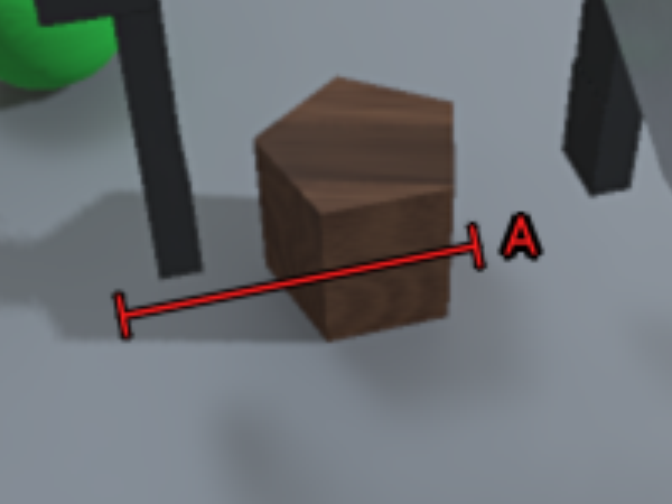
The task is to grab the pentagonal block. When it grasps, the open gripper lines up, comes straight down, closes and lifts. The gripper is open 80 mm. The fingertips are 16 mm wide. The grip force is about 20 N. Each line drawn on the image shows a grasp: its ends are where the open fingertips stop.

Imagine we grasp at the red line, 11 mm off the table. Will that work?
Yes.
